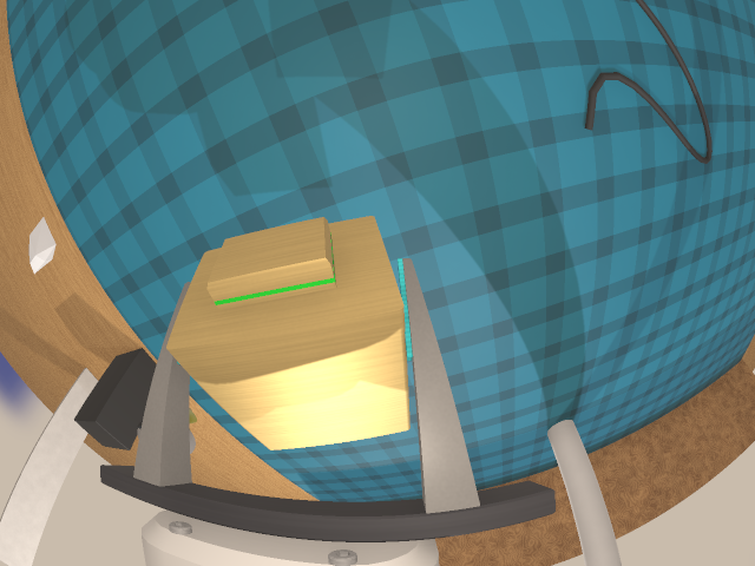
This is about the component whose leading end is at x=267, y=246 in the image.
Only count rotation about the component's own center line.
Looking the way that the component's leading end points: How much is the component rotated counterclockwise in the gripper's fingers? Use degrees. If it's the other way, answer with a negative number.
-8

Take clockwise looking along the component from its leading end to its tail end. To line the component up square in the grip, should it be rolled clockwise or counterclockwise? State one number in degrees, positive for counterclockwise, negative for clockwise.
-8

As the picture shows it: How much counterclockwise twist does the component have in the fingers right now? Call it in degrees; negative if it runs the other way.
8

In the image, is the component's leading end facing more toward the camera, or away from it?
toward
